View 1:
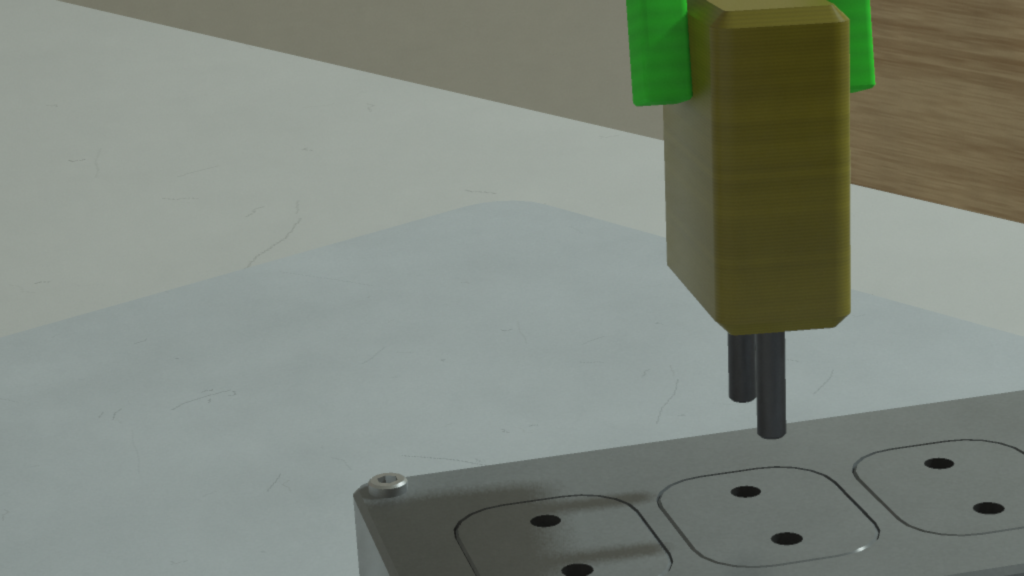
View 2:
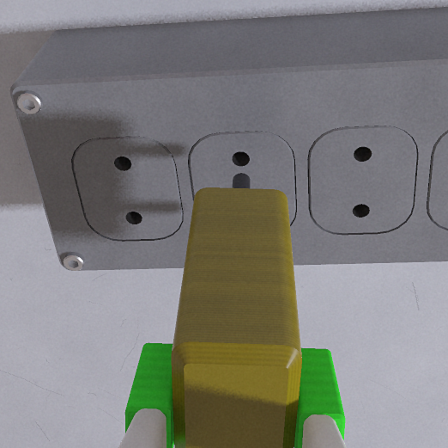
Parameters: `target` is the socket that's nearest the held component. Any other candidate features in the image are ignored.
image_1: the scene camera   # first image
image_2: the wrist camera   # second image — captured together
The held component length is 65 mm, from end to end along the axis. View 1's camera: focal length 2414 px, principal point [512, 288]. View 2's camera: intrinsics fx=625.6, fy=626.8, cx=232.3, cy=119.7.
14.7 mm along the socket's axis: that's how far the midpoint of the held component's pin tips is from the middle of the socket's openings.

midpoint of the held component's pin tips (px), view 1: [756, 417]
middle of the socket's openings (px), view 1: [765, 514]
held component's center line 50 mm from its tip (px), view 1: [751, 93]
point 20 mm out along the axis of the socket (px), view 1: [763, 392]
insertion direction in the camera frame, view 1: [0.05, 0.95, 0.31]
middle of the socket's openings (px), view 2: [243, 187]
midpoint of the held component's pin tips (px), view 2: [240, 211]
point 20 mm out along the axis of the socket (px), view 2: [240, 235]
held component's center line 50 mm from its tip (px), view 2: [236, 370]
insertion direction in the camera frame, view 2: [0.05, -0.51, 0.86]
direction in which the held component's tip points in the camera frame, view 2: [0.03, -0.45, 0.89]
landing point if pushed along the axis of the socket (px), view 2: [242, 177]
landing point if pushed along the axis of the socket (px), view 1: [758, 506]

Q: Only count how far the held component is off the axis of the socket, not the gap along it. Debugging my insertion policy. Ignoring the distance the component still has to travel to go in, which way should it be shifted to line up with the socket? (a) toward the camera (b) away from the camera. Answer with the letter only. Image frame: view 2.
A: b

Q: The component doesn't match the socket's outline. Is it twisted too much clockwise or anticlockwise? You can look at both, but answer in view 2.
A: clockwise

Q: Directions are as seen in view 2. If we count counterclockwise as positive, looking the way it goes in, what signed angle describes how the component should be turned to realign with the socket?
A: 6°

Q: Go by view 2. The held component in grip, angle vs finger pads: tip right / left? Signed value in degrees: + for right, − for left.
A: 0

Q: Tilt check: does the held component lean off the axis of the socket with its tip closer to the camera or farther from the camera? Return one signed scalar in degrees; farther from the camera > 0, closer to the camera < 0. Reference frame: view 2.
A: 4

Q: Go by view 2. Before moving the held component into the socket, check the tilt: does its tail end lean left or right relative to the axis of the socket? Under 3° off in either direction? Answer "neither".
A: neither

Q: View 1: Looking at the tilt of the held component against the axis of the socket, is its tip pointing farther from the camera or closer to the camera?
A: closer
